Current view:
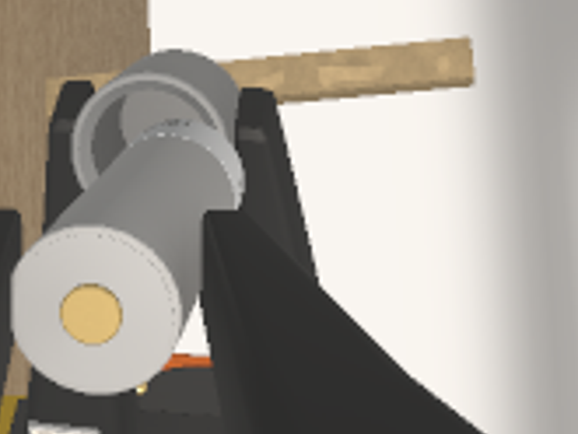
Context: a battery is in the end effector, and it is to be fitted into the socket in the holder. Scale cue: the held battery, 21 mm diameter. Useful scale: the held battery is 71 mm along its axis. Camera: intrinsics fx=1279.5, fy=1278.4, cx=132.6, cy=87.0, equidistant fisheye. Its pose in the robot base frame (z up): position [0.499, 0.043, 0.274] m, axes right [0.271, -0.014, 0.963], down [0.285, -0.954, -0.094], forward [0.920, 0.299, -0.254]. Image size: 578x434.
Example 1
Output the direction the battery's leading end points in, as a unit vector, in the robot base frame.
[0.90, 0.43, -0.05]
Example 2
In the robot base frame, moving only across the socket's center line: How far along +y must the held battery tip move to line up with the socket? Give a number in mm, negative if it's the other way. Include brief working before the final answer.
Move right ≈ -7.1 mm, along [0.11, -0.10, 0.99]
Move toward the bottom of the picture ≈ -2.8 mm, along [0.43, -0.89, -0.13]
y: -7.1 × -0.1 + -2.8 × -0.89 = 3.2 mm
Answer: +3.2
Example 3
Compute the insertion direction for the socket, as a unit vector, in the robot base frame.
[0.90, 0.44, -0.06]
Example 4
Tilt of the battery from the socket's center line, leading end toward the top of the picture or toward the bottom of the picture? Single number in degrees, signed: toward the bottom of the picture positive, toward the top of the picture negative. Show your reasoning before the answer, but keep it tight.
Leading end at x=182, y=179
50 mm back along its center line: x=125, y=264
If it were straight, that would be at x=126, y=265
The difference has a component of 1.5 px toward the top of the picture
At about 7.28 px/mm, that's 1.5 / 7.28 = 0.2 mm
Its back end leans asin(0.2 / 50) = 0° that way
Answer: 0
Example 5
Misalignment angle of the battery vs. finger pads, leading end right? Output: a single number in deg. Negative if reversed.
+12
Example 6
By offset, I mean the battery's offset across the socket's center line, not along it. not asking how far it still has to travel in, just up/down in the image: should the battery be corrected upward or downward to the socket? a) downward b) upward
b
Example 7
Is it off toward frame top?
No
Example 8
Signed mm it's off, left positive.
-7.1 mm
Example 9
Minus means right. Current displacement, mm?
-7.1 mm
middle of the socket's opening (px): x=149, y=152
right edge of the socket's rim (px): x=209, y=154
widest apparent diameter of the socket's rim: 123 px
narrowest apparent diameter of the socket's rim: 117 px
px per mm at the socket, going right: 5.6
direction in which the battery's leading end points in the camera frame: [0.19, -0.15, 0.97]
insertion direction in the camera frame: [0.18, -0.16, 0.97]
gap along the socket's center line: 8.2 mm
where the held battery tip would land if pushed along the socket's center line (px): x=189, y=169
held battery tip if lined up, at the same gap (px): x=140, y=162
